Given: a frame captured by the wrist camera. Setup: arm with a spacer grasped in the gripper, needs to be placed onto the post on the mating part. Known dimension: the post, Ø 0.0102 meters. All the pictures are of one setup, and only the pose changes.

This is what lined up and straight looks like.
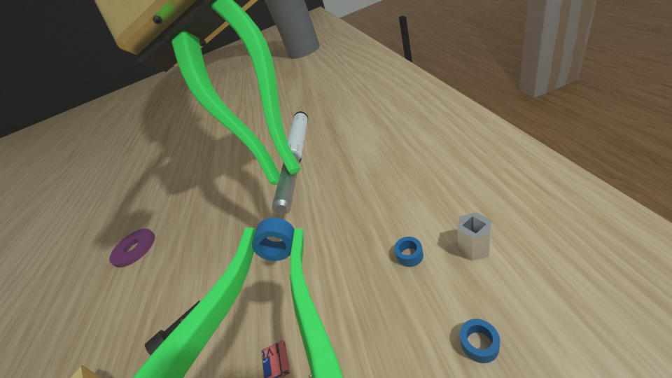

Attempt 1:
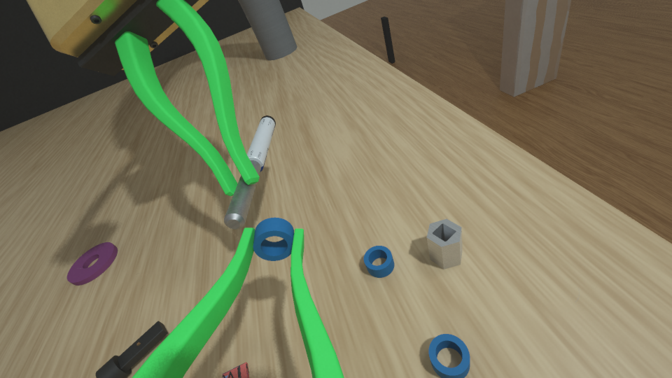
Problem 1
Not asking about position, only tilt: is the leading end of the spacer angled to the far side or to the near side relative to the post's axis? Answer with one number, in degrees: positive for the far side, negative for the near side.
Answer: 2

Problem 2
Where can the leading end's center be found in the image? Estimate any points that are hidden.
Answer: [274, 232]

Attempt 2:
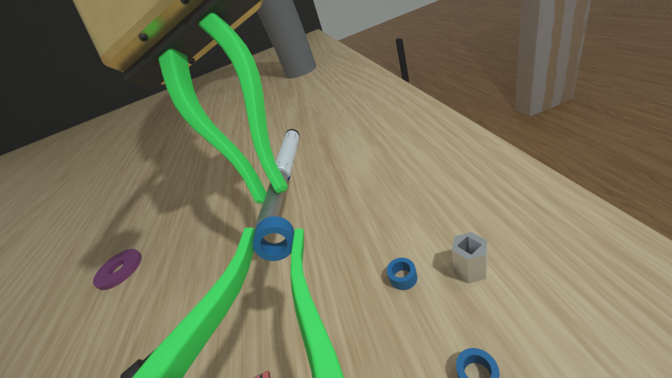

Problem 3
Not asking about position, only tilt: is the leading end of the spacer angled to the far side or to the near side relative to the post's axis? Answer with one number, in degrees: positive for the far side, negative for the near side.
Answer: 7

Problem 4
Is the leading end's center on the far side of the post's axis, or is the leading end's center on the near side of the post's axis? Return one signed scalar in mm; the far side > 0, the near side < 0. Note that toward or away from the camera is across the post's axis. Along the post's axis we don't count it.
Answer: -5.0

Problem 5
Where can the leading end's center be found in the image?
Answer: [274, 232]

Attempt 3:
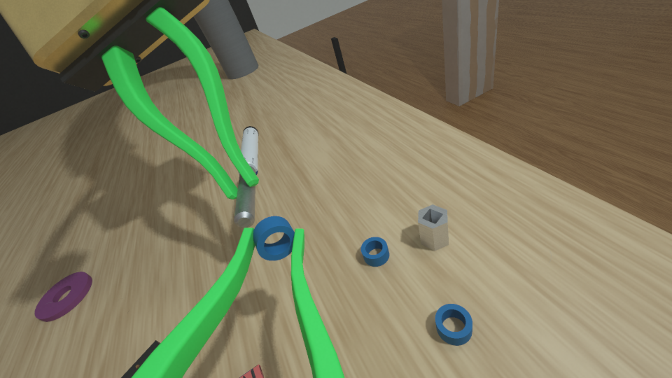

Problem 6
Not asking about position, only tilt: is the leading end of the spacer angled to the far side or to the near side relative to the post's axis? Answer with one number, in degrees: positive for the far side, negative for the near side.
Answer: 6

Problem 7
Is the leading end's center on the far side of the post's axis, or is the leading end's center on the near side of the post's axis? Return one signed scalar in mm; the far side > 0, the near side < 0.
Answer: -2.0

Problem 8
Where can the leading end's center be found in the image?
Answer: [272, 232]
